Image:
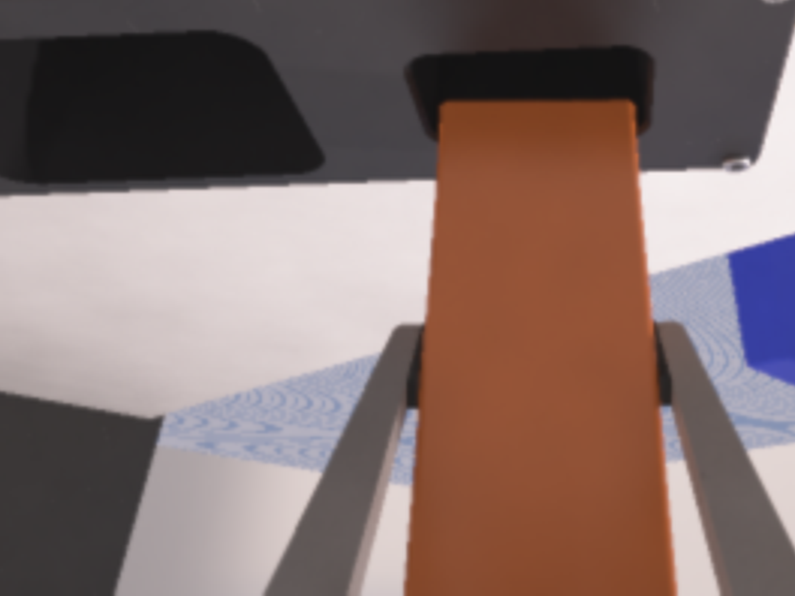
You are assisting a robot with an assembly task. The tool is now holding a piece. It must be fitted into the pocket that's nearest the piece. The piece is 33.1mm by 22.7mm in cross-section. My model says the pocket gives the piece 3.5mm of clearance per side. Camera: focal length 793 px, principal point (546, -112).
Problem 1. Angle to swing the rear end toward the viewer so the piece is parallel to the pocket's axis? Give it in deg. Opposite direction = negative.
3.5
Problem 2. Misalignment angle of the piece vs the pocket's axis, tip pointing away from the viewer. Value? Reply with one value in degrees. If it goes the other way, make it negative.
-3.5
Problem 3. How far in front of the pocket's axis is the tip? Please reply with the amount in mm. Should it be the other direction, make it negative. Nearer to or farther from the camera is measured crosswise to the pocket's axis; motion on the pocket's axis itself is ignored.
-8
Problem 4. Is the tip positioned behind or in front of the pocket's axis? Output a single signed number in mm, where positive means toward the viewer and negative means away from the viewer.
-8
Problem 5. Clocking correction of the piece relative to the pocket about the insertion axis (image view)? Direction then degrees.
CCW 4.0 deg
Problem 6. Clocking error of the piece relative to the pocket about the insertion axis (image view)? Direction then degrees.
CW 4.0 deg
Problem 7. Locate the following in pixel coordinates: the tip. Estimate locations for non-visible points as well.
(537, 127)
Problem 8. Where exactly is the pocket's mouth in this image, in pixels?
(533, 100)
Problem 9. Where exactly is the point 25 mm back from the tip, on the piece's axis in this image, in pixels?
(538, 273)
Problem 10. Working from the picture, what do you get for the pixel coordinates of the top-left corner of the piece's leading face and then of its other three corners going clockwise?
(445, 101), (629, 99), (619, 150), (455, 152)
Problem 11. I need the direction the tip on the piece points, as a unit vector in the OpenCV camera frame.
[-0.01, -0.75, 0.66]
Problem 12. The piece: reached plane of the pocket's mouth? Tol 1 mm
Yes
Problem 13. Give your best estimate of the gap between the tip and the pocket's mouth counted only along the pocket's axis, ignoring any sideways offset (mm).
1
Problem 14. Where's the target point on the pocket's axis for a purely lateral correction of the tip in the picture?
(533, 104)
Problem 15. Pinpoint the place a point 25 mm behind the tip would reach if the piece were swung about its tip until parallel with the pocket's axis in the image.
(537, 270)
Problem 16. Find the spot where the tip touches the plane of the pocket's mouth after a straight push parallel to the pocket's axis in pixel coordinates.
(537, 122)
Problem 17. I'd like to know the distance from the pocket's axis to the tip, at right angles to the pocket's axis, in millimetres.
8
